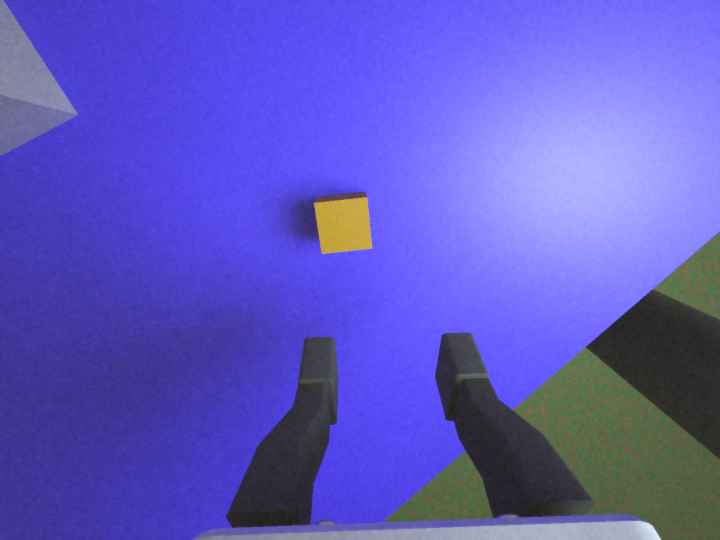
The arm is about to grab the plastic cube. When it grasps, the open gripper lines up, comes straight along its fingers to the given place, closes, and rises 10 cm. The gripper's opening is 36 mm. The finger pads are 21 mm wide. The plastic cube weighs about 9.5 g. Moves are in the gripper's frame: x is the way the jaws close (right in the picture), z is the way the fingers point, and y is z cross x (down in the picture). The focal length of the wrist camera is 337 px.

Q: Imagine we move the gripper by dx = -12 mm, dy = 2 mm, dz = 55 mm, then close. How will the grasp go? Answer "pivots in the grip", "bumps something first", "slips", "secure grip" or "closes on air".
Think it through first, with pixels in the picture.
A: Open fingertips: (315, 275) and (388, 273)
Their height above the table: 5 mm
Way in: clear.
Between the pads: nothing. They close 6 mm to the side of it.
Answer: closes on air
